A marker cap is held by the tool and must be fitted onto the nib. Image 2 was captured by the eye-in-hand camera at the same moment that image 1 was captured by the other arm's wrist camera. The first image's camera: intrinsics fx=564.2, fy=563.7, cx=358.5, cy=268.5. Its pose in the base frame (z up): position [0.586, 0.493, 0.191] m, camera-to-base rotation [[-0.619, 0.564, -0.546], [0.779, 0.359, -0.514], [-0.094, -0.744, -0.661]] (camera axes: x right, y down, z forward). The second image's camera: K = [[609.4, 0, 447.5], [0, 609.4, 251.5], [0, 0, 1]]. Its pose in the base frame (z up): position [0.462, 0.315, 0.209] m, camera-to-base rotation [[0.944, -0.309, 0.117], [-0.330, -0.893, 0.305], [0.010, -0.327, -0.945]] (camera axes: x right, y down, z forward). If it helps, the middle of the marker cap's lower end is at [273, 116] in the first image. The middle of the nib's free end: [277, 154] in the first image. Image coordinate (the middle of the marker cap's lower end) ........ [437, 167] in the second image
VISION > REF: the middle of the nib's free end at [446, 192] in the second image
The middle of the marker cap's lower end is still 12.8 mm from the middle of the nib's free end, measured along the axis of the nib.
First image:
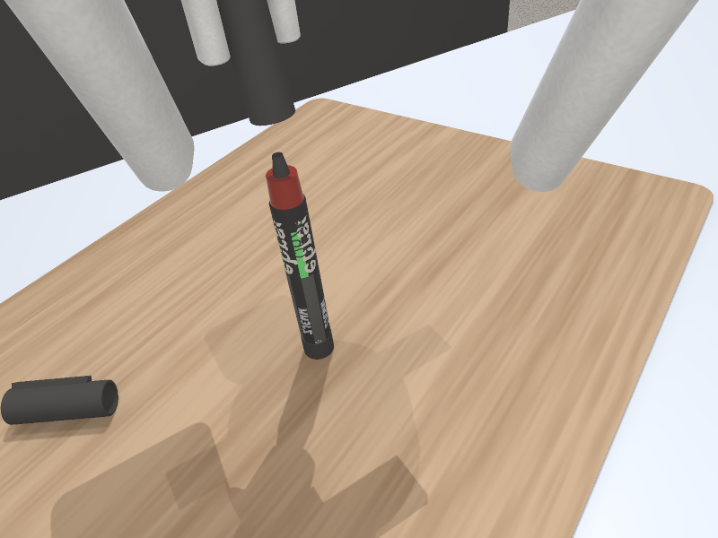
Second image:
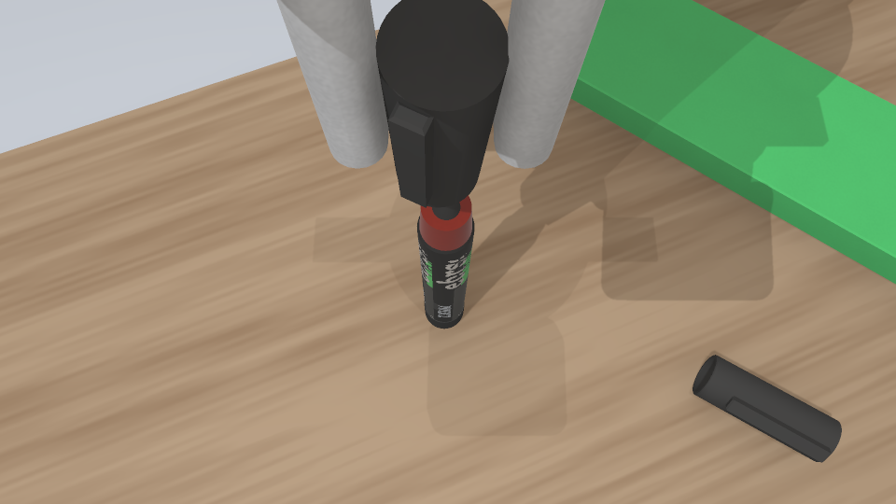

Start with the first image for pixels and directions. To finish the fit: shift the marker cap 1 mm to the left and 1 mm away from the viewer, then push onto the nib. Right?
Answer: Not yet. That move goes the wrong way. Swing the marker cap's back end 4° to the right and 8° toward the viewer, pivoting on its bottom. Shift the marker cap 1 mm to the left and 1 mm toward the viewer. Then slide it straight on.
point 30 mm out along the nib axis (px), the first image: [258, 65]
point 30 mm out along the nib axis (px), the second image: [448, 109]
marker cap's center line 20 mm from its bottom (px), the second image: [439, 123]
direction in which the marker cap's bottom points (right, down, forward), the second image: [-0.03, 0.18, 0.98]
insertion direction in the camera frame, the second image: [-0.01, 0.33, 0.95]
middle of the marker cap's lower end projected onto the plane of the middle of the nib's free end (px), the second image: [438, 197]
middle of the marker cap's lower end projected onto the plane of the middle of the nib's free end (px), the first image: [280, 152]
